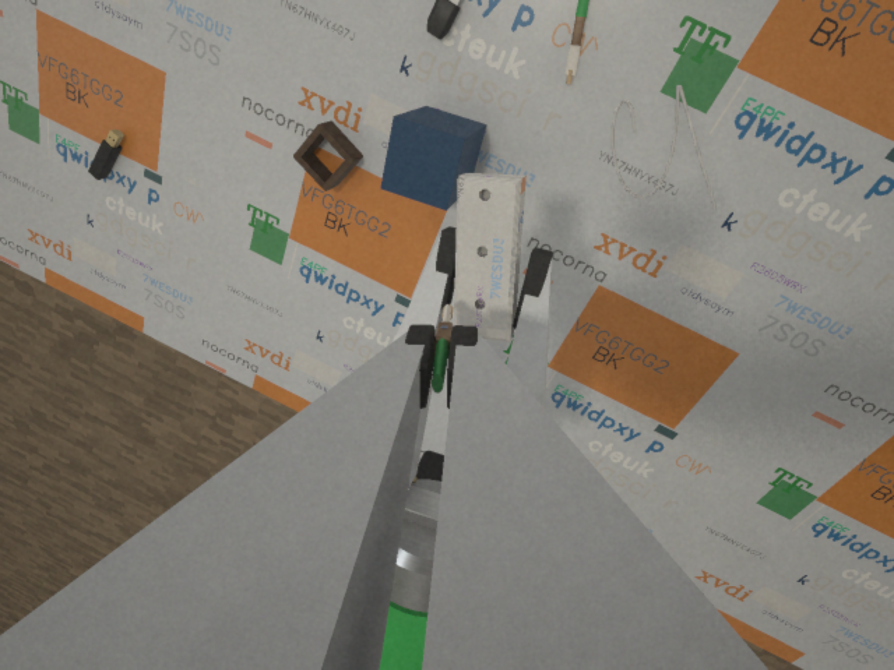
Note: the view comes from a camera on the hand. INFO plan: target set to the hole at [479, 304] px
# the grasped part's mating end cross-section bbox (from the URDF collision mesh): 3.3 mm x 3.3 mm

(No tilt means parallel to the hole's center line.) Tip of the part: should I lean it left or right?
Right.

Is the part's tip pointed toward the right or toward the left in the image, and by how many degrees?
Toward the left, 12°

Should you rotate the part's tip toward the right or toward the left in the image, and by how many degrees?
Toward the right, 12°

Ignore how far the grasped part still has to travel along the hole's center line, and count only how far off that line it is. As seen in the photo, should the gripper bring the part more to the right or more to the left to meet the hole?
It should bring it more to the right.

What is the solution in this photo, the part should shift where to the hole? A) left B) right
B
